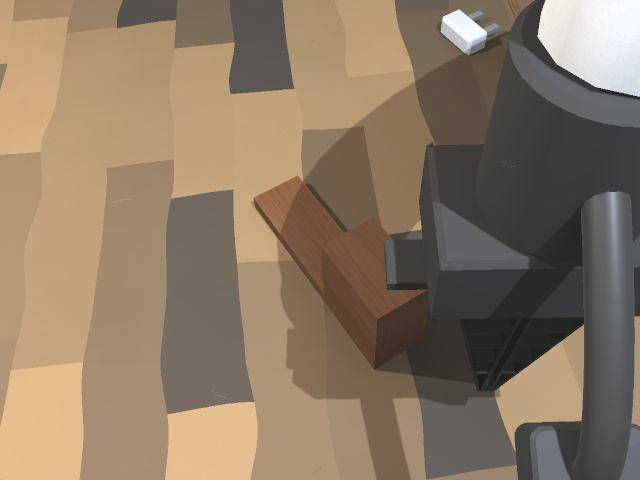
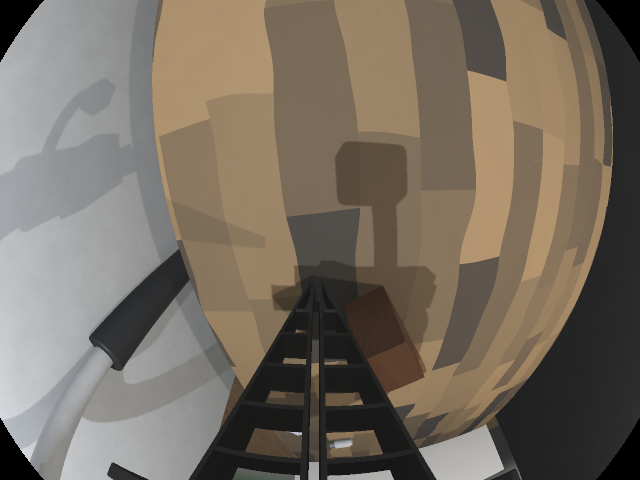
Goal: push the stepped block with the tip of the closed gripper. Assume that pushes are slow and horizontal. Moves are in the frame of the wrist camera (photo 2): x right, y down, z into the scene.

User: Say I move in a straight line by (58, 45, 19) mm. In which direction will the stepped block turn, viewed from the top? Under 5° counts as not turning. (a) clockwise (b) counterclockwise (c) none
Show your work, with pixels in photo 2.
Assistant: The push goes from (316, 287) to (392, 336).
In photo 2, it goes mostly right.
The center of mass is at (388, 345). Projected to the push's height, it's at (393, 360).
The push's line passes above the center of mass.
Pushing right, above the center of mass, turns it clockwise.
Answer: a

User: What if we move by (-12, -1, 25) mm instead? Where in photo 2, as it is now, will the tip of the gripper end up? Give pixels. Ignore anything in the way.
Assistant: (300, 278)

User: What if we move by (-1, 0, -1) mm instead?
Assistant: (314, 287)

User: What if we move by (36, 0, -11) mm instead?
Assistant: (377, 290)
